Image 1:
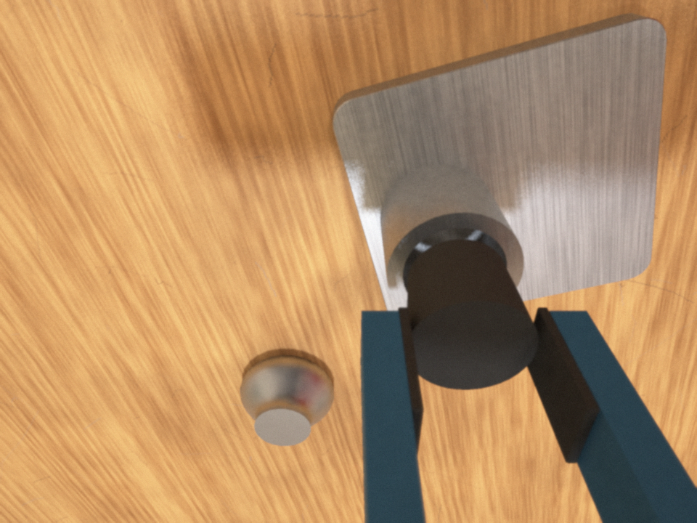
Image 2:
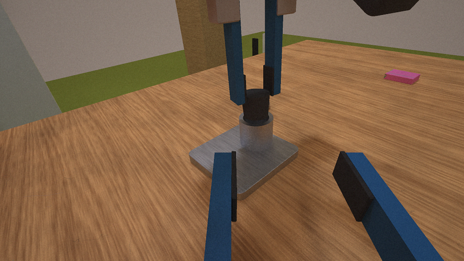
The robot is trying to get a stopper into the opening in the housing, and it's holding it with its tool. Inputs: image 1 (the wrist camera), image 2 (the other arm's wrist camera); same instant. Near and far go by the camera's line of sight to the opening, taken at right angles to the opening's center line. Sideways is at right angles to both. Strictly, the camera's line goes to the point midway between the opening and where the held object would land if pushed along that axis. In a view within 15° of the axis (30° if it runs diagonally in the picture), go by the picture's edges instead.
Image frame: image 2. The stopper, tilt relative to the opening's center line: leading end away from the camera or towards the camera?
Towards
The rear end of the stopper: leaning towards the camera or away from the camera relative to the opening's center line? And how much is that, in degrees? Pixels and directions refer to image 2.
Away, 5 degrees
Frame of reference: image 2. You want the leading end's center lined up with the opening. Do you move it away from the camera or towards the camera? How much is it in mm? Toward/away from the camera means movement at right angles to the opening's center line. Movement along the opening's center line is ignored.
Towards, 0.1 mm
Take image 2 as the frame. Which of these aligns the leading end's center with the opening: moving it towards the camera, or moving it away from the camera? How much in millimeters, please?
Towards, 0.1 mm
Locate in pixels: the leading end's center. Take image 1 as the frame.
(456, 278)
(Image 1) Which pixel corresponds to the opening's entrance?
(454, 273)
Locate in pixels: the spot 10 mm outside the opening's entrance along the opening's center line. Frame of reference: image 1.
(462, 297)
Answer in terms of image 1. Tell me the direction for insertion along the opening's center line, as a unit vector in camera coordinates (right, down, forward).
[0.00, -0.54, 0.84]
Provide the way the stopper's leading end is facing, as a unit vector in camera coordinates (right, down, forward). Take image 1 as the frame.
[0.03, -0.61, 0.79]
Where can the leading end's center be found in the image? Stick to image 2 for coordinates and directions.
(255, 115)
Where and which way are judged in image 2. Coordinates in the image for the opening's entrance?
(256, 117)
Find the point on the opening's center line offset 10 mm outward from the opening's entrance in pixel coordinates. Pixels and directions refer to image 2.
(255, 108)
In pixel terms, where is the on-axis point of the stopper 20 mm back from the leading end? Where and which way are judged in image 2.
(255, 95)
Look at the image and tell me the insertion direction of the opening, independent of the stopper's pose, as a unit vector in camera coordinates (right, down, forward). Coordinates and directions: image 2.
[0.07, 0.84, 0.55]
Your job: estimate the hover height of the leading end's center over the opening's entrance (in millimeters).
2.1 mm
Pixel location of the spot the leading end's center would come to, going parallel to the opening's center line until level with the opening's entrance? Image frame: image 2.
(255, 117)
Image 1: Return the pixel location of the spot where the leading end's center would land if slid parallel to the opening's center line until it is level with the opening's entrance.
(454, 273)
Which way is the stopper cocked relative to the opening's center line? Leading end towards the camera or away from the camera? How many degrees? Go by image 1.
Towards, 4 degrees
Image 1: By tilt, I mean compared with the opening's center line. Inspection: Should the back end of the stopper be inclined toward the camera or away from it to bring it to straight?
The back end should be inclined 4° toward the camera.
